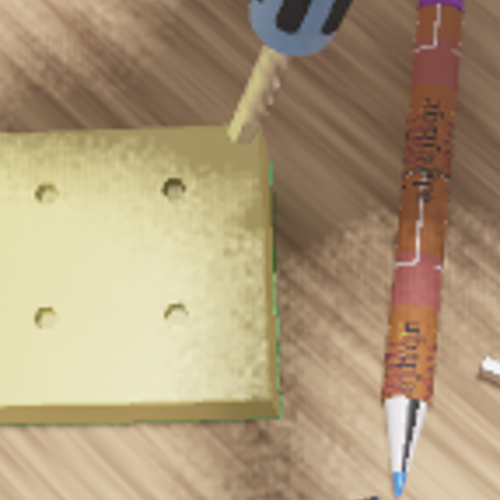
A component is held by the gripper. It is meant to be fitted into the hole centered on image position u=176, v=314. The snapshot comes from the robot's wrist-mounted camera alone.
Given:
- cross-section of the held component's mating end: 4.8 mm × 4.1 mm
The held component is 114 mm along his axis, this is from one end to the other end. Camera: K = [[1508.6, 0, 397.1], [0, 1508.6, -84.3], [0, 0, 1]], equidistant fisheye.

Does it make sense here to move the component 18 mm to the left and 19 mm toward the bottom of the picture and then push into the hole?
Not yet. Tilt the component's rear end 15 degrees to the left and 7 degrees toward the bottom of the picture, pivoting on its leading end. Twist it 4 degrees anticlockwise, as seen from its rear end. Then make that move, and push it straight in.
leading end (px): [241, 134]
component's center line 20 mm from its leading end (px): [264, 83]
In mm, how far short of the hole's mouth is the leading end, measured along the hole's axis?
Hard to tell when looking along the axis: roughly 41 to 73 mm. A side view would help.
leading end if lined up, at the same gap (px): [129, 245]
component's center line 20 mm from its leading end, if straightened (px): [230, 95]
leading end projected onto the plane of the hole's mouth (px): [266, 223]
